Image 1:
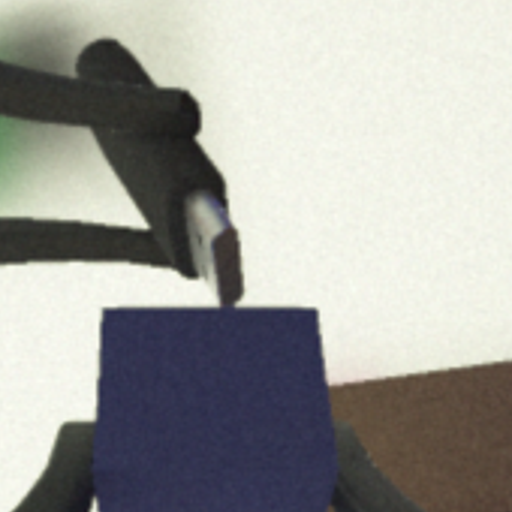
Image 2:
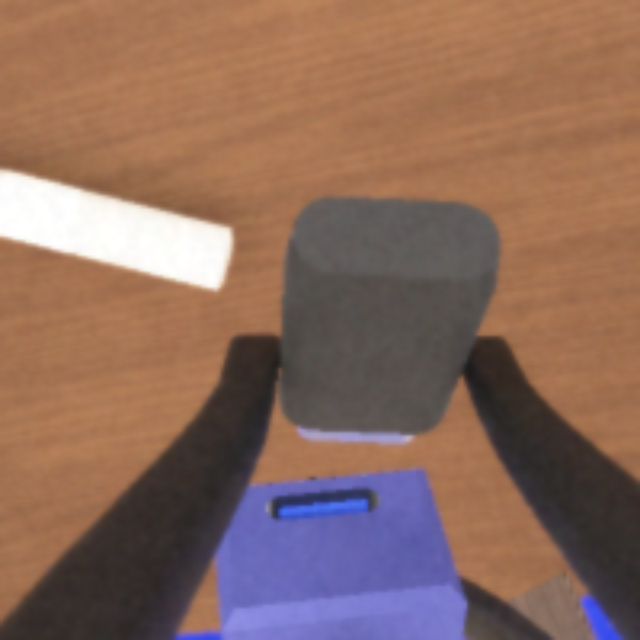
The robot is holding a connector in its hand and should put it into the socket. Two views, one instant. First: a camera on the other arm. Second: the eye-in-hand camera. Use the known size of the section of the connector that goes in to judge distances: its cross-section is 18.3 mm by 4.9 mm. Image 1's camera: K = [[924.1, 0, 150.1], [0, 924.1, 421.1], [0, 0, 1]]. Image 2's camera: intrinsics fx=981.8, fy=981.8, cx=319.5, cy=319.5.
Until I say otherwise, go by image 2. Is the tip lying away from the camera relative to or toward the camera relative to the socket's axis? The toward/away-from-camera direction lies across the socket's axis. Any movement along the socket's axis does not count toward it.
Toward
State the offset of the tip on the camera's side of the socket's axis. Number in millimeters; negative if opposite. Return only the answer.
+1.4
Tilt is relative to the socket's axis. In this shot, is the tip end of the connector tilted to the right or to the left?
It's tilted to the left.
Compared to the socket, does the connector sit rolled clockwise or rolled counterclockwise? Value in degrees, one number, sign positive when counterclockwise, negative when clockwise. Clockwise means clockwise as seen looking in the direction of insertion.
-9
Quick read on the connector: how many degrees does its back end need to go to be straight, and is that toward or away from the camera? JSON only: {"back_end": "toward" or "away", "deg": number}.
{"back_end": "away", "deg": 24}
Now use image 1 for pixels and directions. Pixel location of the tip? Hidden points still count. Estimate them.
(229, 270)
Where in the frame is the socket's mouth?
(247, 381)
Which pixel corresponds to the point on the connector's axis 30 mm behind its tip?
(154, 159)
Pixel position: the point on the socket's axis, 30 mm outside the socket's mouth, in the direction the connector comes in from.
(237, 242)
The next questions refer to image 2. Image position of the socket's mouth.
(323, 503)
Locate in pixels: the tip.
(356, 427)
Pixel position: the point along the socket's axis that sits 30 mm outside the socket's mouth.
(324, 364)
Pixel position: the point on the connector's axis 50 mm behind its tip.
(395, 246)
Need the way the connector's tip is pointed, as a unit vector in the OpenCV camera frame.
[-0.05, 0.49, 0.87]
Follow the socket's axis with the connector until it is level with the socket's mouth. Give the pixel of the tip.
(353, 510)
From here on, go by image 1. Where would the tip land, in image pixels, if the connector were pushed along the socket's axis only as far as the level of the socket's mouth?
(234, 362)
